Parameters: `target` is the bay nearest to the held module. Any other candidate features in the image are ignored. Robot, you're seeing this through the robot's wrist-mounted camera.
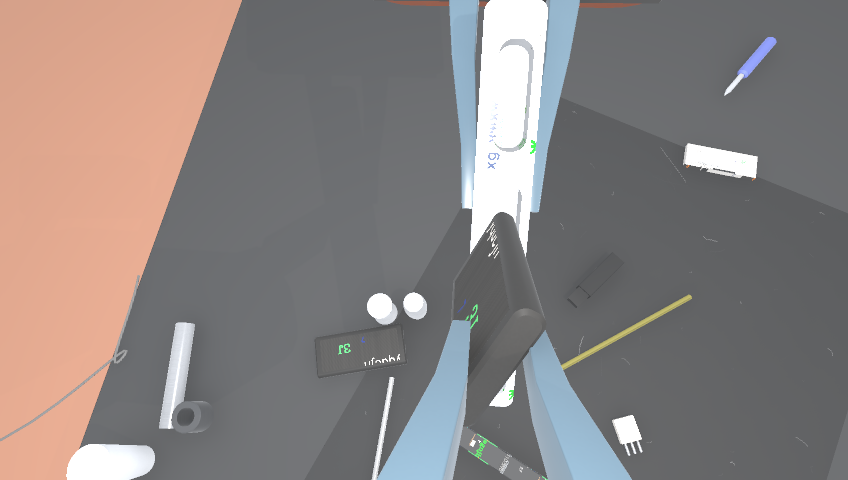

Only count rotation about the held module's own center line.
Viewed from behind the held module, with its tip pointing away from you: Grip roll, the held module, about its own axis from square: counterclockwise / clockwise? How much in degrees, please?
clockwise, 28°
